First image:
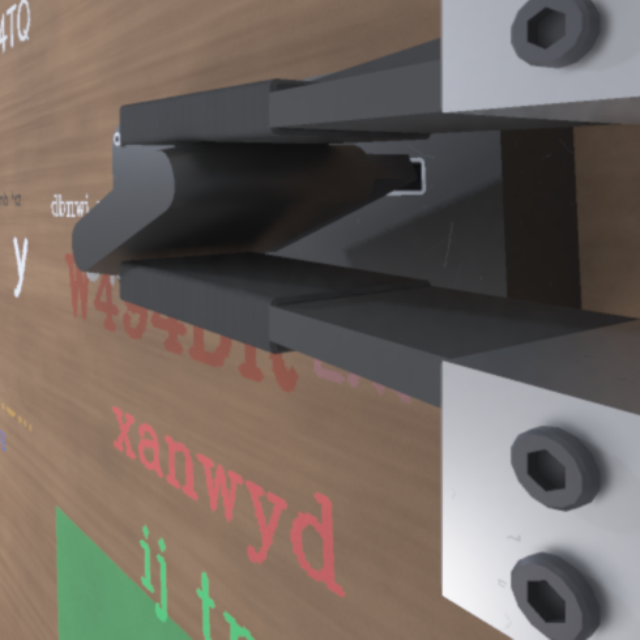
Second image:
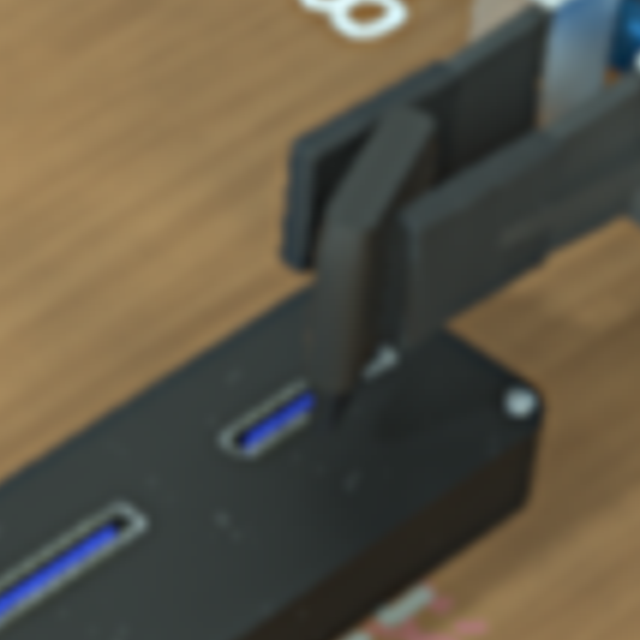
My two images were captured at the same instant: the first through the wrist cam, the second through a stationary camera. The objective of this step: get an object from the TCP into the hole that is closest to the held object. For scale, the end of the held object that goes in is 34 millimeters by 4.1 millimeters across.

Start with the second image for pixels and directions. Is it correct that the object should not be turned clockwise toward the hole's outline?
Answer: No
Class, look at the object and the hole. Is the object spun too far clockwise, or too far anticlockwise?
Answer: anticlockwise
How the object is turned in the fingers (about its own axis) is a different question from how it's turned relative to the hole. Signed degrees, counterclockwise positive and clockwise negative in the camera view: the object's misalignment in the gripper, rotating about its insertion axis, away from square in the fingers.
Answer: 25°
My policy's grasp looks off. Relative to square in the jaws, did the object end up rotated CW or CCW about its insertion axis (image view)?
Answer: CCW
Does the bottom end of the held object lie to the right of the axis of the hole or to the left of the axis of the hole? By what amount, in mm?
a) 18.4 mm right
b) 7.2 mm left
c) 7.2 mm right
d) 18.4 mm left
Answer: c
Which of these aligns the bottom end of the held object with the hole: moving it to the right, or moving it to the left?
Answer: Left
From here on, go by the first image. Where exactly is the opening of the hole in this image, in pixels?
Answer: (338, 179)
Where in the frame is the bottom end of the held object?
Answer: (336, 208)
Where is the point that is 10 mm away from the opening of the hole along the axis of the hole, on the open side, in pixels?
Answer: (297, 179)
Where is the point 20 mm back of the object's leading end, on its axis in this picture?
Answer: (243, 212)
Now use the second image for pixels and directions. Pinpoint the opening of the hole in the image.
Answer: (307, 397)
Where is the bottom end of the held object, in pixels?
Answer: (355, 369)
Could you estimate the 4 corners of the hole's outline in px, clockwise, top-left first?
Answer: (223, 439), (368, 342), (389, 357), (244, 454)
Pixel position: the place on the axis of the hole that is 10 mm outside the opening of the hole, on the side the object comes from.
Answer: (312, 352)
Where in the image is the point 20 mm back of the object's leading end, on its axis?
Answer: (366, 277)
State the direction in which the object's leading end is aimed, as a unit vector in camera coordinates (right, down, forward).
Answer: [-0.02, 0.71, 0.71]
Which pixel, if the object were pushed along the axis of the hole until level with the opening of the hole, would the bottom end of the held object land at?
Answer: (351, 398)
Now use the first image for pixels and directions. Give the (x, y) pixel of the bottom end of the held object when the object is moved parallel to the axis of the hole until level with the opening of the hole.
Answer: (362, 207)
